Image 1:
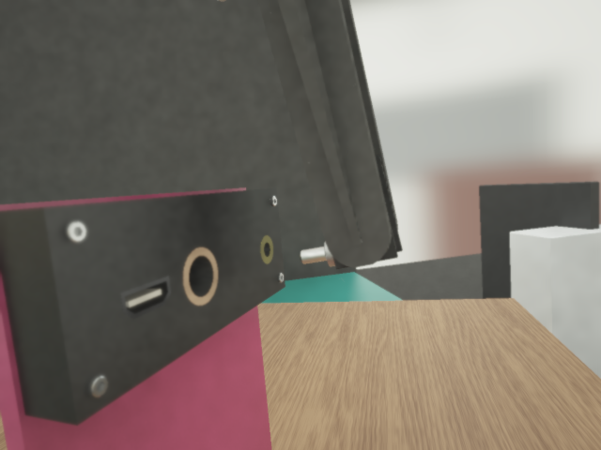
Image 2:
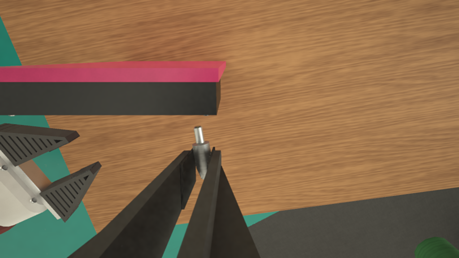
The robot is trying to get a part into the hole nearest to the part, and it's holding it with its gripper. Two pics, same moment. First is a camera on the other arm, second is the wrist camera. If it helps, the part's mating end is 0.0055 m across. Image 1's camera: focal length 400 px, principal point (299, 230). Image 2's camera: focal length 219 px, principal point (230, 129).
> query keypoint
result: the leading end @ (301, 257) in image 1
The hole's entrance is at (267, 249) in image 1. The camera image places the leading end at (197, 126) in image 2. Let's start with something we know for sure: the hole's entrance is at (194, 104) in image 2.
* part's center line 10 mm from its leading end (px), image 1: (325, 253)
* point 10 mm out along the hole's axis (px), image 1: (289, 249)
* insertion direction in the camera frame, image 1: [-0.93, 0.04, 0.37]
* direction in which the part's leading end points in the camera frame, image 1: [-0.95, 0.17, 0.25]
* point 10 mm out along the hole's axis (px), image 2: (194, 121)
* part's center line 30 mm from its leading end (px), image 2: (205, 171)
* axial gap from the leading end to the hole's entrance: 14.1 mm
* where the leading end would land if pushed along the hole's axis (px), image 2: (196, 103)
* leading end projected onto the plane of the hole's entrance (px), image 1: (268, 257)

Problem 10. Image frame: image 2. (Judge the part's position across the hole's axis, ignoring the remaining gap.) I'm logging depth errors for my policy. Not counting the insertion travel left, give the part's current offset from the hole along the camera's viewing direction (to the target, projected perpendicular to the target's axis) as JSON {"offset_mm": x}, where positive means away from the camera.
{"offset_mm": 3.4}

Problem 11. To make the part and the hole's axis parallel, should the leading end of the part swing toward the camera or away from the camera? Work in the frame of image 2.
toward

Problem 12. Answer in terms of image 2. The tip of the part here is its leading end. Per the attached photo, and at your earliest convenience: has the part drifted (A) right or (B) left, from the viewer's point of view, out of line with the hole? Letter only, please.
A

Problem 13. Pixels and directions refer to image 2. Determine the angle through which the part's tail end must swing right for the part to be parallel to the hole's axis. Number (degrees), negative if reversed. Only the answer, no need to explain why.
-7

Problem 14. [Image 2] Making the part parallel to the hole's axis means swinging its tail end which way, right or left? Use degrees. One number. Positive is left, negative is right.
7
